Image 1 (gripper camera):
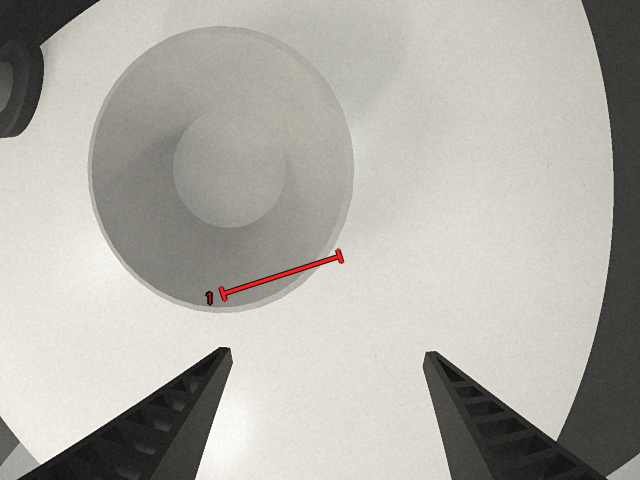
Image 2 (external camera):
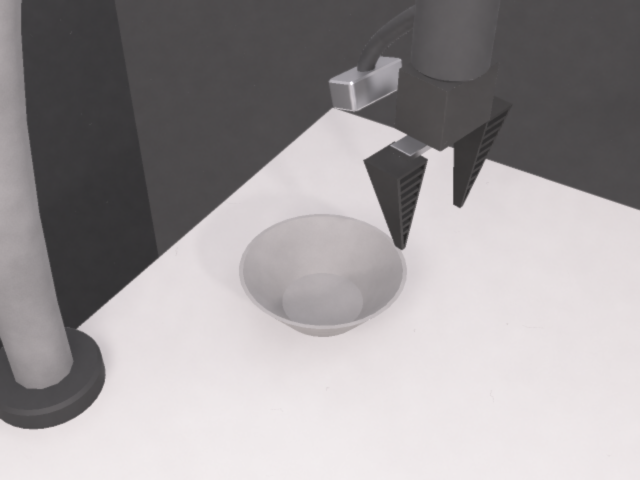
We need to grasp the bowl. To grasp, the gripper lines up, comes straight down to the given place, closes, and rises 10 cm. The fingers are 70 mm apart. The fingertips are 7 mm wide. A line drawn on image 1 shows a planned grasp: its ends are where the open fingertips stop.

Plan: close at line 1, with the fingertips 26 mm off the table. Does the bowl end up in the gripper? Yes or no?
No

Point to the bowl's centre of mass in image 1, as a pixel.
(216, 170)
